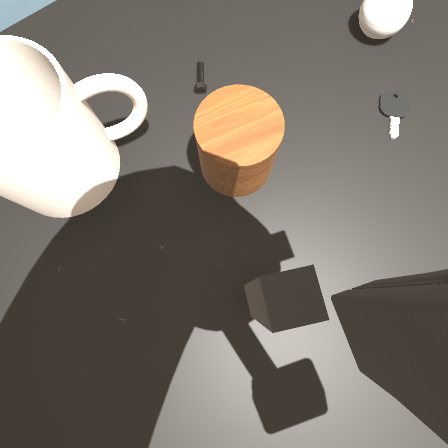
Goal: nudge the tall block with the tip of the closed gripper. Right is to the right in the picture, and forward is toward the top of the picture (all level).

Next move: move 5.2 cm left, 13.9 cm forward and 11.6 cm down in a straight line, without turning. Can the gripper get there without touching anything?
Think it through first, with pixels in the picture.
Path of the gripper's tip: (370, 324) to (213, 121)
Height above the table: 13.3 cm to 1.7 cm
After 12.4 cm, a finger hits the cylinder at (232, 139).
Answer: No
